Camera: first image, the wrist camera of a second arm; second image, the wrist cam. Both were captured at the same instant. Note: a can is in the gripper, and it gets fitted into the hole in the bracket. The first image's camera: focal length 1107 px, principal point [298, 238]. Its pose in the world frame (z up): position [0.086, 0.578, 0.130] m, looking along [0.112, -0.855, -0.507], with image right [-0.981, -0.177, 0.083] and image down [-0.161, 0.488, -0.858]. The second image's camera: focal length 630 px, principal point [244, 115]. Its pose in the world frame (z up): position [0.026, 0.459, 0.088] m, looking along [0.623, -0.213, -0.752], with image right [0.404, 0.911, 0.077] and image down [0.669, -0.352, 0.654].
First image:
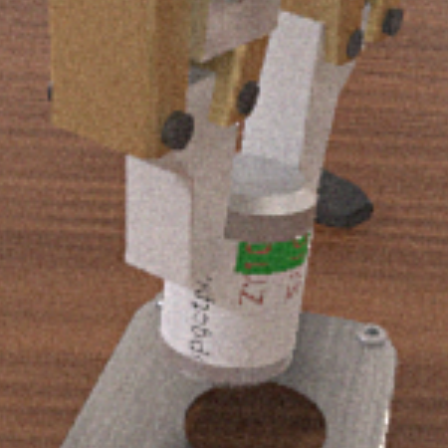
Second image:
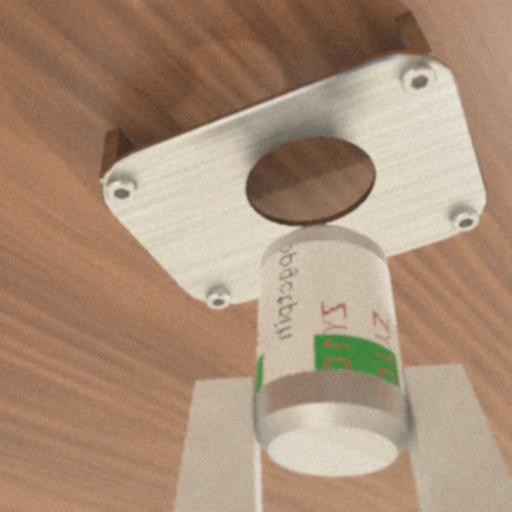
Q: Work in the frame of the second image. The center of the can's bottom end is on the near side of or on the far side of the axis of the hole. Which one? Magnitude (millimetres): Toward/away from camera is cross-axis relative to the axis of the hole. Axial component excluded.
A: far side, 6.3 mm
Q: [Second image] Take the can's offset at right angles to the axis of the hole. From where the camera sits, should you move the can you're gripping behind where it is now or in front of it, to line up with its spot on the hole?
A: In front
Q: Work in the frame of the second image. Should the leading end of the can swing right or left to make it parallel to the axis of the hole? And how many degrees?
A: left, 8°
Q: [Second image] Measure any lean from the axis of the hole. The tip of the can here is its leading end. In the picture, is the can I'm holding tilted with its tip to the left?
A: No
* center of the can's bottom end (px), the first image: [224, 358]
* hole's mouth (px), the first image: [255, 424]
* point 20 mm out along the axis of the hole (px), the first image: [264, 322]
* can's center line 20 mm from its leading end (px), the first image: [239, 244]
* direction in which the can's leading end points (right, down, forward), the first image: [-0.14, 0.91, 0.40]
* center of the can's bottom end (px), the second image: [322, 255]
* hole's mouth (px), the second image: [310, 184]
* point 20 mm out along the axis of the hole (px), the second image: [331, 281]
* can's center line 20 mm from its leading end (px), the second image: [328, 369]
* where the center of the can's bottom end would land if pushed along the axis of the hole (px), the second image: [312, 208]
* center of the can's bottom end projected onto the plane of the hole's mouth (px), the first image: [221, 410]
